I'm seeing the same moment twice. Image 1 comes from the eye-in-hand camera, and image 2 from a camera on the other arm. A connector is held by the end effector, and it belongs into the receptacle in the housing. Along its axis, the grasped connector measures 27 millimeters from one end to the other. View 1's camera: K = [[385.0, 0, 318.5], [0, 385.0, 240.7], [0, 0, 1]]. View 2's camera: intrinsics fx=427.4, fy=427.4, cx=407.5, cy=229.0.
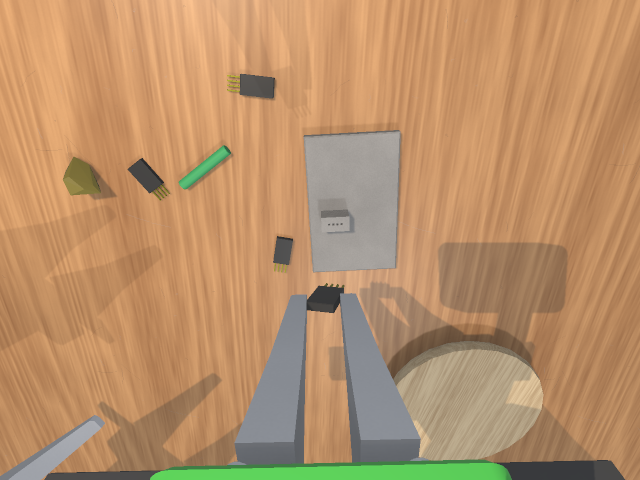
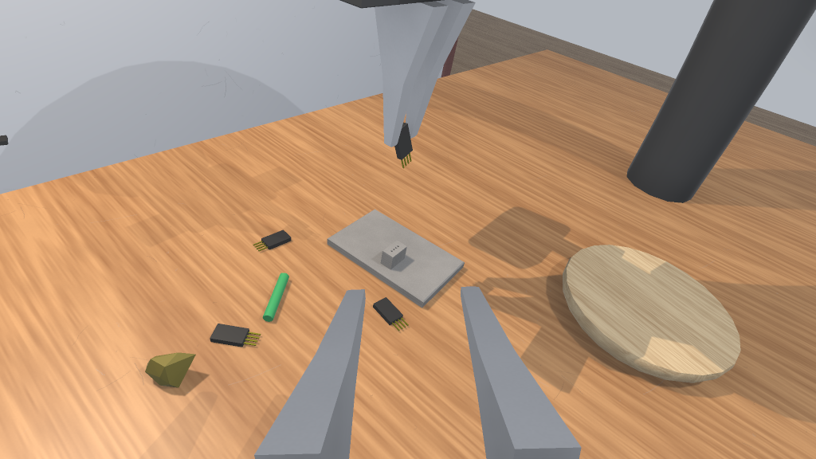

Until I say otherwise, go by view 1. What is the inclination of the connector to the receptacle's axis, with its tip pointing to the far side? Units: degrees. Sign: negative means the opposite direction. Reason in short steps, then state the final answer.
Tip at (335, 284)
20 mm back along its center line: (323, 301)
If it were straight, that would be at (337, 311)
The difference has a component of 9.3 px to the near side
At about 2.11 px/mm, that's 9.3 / 2.11 = 4.4 mm
Its tail end leans asin(4.4 / 20) = 13° that way, so its tip points to the far side
Final answer: 13

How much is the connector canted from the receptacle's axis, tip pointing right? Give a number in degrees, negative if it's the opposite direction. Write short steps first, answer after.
Tip at (335, 284)
20 mm back along its center line: (323, 301)
If it were straight, that would be at (337, 311)
The difference has a component of 12.5 px left
At about 2.52 px/mm, that's 12.5 / 2.52 = 5.0 mm
Its tail end leans asin(5.0 / 20) = 14° that way, so its tip points right
Final answer: 14

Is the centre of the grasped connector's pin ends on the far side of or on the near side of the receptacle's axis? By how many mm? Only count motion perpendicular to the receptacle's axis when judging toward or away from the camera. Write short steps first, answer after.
View 1: tip at (335, 284), receptacle at (335, 224)
View 2: tip at (407, 164), receptacle at (395, 248)
Let g be the gap along the axis, d the offset away from view 1's camera, and s the offset to the right in view 1
s ≈ -3.1 mm
In view 1 it looks 26.6 mm out along the axis: 0.38 g + 0.92 d + 0.02 s = 26.6
In view 2 it looks 52.9 mm out along the axis: 0.76 g - 0.3 d + 0.58 s = 52.9
Solving: g = 71.7 mm, d = -0.6 mm
Final answer: 0.6 mm to the near side
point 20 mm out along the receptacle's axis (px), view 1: (336, 237)
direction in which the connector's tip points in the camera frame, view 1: [0.27, -0.22, 0.94]
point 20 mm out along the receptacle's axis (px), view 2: (399, 227)
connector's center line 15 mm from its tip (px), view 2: (403, 144)
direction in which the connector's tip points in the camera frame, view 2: [0.17, 0.71, 0.68]
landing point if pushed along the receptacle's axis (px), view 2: (391, 250)
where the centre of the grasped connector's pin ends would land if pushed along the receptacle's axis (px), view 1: (330, 223)
